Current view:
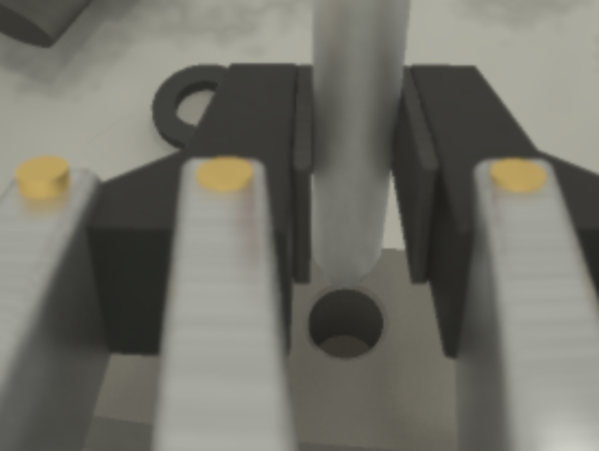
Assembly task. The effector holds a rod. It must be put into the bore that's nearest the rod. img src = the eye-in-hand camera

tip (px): (345, 269)
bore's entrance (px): (345, 321)
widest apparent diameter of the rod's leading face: 44 px
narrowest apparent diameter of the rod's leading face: 37 px
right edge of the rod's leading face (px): (367, 270)
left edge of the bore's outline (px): (307, 319)
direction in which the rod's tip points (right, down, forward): [0.00, 0.68, 0.73]
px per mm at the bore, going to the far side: 6.1
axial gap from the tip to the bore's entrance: 7 mm
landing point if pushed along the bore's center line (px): (344, 289)
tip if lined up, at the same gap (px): (346, 302)
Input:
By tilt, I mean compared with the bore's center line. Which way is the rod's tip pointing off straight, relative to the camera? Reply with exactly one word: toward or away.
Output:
toward
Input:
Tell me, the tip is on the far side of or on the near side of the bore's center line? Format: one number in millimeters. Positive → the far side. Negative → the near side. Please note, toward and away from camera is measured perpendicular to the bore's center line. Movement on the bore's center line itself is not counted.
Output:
5
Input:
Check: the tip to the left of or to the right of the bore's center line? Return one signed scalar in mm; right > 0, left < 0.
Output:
0
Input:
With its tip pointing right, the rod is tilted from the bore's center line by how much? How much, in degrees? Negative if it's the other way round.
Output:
-1
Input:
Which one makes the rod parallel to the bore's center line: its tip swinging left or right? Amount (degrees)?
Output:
right, 1°
